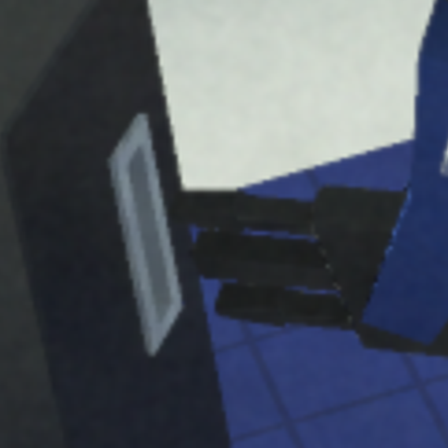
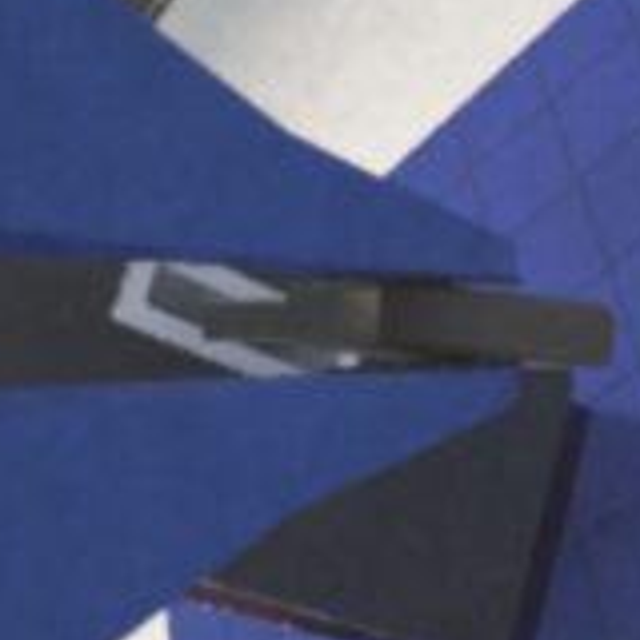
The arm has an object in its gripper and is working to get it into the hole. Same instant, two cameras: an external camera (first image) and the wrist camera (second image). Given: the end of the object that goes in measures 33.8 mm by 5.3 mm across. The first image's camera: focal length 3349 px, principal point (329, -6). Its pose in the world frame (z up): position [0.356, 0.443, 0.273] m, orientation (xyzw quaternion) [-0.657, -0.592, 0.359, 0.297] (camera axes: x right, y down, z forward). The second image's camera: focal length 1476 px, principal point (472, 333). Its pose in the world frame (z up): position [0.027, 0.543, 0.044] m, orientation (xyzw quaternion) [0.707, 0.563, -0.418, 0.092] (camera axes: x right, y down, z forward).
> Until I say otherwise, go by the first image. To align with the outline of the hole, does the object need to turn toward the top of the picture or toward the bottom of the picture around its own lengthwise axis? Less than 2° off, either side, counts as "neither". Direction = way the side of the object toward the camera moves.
Up
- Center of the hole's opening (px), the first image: (150, 235)
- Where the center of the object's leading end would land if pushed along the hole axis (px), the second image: (264, 330)
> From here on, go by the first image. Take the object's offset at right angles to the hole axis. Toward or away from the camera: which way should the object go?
Toward the camera
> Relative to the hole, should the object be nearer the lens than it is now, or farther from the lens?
Nearer
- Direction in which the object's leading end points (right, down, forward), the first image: [-0.93, -0.06, 0.36]
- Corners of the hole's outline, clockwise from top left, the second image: (156, 262), (344, 345), (332, 383), (143, 304)
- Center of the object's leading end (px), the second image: (296, 330)
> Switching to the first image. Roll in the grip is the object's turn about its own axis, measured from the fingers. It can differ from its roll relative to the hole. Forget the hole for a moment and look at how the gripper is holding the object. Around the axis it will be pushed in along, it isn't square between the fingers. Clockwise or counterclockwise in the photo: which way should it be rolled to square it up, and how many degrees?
counterclockwise, 4 degrees
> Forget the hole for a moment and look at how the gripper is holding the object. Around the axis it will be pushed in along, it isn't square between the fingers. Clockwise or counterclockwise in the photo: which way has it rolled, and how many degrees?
clockwise, 4 degrees
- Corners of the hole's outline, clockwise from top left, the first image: (141, 141), (172, 303), (158, 327), (126, 165)
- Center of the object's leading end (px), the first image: (198, 253)
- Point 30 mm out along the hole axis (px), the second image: (376, 325)
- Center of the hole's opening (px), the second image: (248, 325)
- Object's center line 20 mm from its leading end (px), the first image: (310, 264)
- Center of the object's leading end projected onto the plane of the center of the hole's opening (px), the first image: (153, 247)
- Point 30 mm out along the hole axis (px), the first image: (319, 258)
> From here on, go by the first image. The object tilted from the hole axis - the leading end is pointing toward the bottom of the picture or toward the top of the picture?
Down
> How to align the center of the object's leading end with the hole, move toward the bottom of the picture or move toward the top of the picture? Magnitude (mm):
Up, 1.9 mm
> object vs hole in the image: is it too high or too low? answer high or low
low
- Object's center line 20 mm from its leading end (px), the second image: (379, 328)
